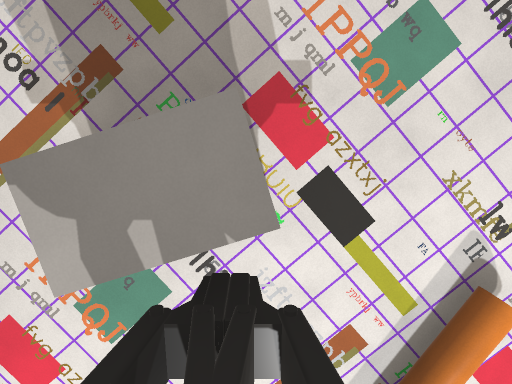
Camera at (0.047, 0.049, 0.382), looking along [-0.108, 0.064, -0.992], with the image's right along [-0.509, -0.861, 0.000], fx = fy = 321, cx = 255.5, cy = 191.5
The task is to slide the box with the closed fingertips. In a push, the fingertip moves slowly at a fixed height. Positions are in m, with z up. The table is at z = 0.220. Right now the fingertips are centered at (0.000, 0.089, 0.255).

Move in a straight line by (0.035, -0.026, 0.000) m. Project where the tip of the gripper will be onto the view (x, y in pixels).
(242, 193)

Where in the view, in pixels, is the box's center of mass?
(169, 185)

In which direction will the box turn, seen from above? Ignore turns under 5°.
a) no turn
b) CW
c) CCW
c
